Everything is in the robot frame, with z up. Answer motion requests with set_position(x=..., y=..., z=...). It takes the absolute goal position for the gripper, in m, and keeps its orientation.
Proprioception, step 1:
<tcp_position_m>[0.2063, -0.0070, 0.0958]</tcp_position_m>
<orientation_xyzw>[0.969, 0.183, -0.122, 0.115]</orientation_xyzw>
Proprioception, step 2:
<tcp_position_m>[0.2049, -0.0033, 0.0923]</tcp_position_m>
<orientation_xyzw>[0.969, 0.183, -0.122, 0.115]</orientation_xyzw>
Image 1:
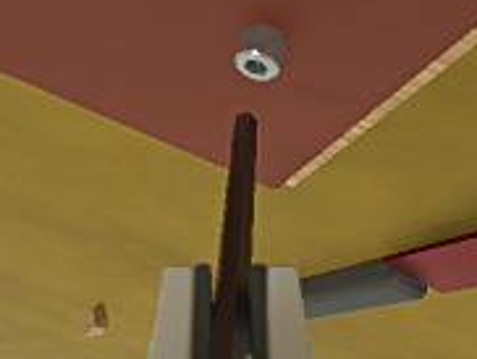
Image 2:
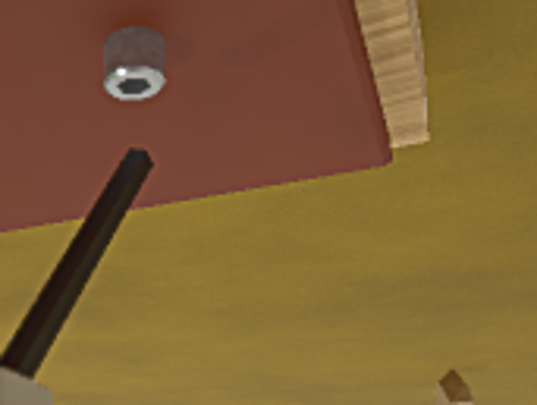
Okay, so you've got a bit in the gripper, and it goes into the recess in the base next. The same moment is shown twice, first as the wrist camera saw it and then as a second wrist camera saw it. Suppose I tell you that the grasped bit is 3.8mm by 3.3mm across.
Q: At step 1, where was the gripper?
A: [0.2063, -0.0070, 0.0958]
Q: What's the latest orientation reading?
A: [0.969, 0.183, -0.122, 0.115]
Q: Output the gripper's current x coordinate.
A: 0.2049 m
